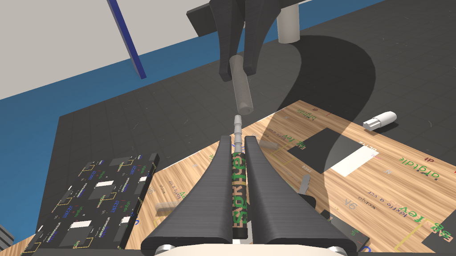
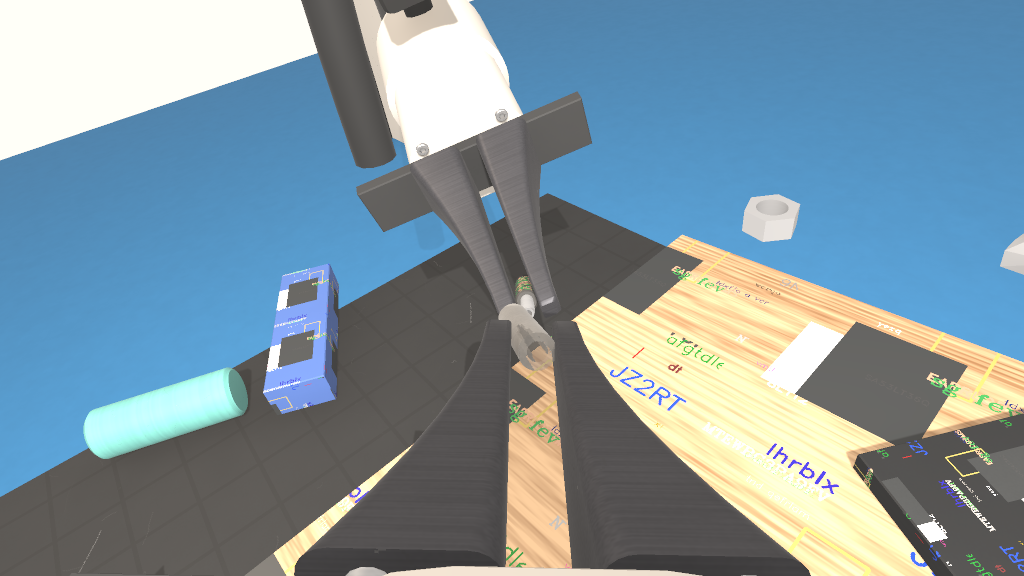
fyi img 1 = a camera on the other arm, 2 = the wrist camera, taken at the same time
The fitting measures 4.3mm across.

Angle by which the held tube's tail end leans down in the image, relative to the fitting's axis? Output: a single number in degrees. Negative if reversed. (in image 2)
0
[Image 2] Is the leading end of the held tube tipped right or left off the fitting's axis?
Left
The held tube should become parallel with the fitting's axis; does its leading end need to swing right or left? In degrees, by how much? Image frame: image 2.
Right, 8°
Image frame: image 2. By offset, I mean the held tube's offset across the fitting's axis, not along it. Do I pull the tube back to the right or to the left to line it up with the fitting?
right
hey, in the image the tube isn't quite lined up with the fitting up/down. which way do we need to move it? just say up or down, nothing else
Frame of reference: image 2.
up
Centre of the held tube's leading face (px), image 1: (245, 111)
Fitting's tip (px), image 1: (237, 116)
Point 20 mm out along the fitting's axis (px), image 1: (237, 86)
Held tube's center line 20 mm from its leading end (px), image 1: (240, 82)
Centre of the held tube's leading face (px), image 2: (513, 318)
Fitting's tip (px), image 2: (528, 313)
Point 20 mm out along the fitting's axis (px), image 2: (530, 328)
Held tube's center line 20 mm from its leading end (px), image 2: (524, 333)
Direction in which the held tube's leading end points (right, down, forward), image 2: [-0.14, -0.14, 0.98]
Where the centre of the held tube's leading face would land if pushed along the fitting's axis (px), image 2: (513, 316)
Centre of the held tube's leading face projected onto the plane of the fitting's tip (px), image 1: (245, 115)
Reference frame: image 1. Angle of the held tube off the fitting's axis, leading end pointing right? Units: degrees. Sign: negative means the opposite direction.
8
